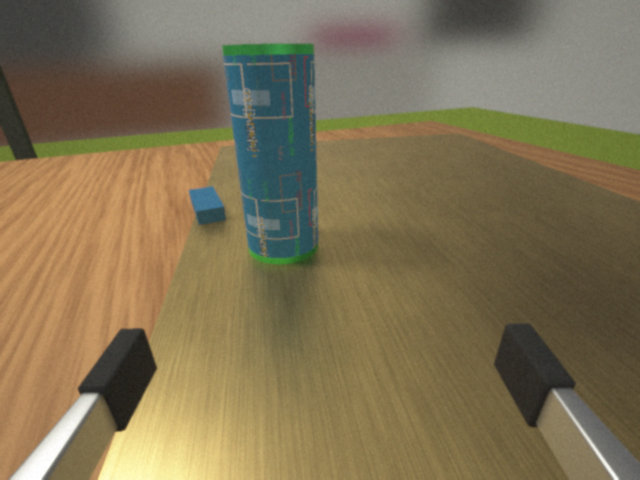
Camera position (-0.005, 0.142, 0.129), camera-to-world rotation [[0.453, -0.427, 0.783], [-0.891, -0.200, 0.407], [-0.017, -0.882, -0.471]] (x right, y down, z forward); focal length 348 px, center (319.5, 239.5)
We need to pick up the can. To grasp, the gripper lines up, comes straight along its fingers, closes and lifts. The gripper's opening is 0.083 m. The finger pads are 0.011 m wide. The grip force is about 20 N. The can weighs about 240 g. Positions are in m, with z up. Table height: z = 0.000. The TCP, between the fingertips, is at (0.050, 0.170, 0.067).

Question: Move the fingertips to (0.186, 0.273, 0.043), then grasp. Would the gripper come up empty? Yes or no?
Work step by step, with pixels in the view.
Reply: Open fingertips: (220, 195) and (339, 193)
Their height above the table: 0.043 m
Way in: clear.
The fingers overlap it by 0.024 m from their tips.
Width at the pads: 0.051 m
Once gripped, the pads press on it about 5° from head-on.
Weight: about 240 g
Center of mass: (277, 158)
The pads can hold that.
Answer: No

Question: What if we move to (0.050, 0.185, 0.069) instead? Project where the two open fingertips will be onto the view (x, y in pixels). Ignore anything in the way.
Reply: (108, 324) and (434, 320)

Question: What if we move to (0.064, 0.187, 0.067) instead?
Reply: (150, 298) and (436, 294)

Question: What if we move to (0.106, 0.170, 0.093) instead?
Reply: (273, 178) and (524, 174)

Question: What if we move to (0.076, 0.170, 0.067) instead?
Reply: (224, 290) and (502, 286)
